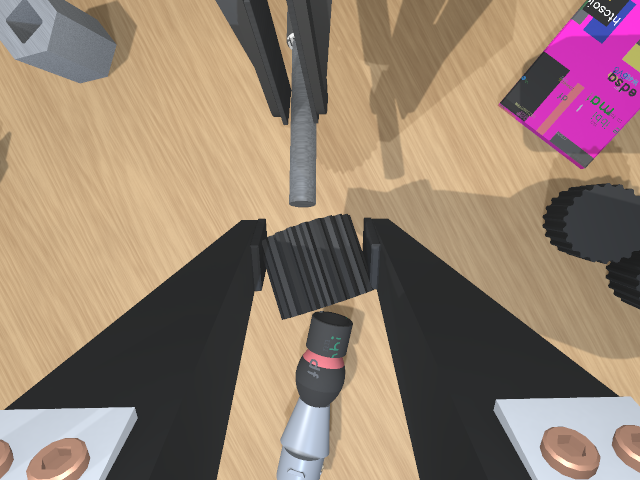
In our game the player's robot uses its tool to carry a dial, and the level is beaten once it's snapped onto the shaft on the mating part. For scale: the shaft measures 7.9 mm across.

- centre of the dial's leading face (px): x=304, y=230
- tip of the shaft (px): x=302, y=204
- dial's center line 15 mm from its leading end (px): x=320, y=278
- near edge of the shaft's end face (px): x=302, y=200
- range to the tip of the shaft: 12.3 cm
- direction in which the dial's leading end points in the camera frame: [-0.31, -0.94, 0.12]
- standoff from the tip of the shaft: 7 mm
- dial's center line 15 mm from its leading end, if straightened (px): x=304, y=280
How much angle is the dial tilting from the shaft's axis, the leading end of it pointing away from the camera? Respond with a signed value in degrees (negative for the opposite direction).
-1
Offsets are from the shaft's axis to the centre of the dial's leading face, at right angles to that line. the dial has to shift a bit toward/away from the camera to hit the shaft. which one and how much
toward, 3 mm
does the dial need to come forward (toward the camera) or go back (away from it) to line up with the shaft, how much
forward, 3 mm
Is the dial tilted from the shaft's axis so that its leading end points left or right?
left
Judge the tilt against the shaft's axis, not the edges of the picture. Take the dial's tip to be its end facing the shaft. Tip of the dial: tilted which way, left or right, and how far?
18° to the left
